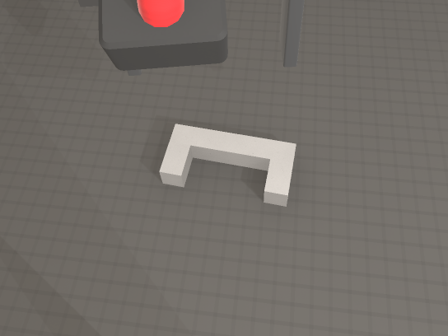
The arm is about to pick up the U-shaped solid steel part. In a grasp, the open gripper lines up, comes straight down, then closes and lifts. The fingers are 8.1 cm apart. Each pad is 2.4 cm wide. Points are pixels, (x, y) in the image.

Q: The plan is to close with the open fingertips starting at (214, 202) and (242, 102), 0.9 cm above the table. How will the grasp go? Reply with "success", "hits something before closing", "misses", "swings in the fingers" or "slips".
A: success
